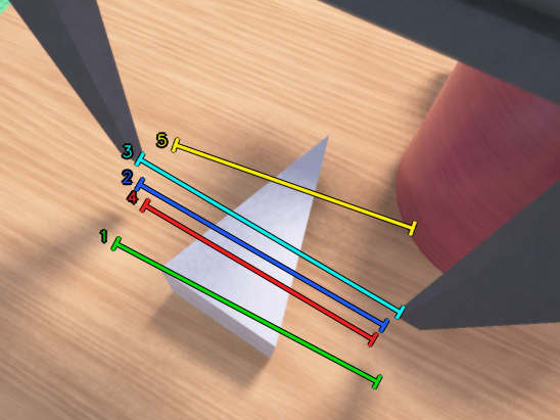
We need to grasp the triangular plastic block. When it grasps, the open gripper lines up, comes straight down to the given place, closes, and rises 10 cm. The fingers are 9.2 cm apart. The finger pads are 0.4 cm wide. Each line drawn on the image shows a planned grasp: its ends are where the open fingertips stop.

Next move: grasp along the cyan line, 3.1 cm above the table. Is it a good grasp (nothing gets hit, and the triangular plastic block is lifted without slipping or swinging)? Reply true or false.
false
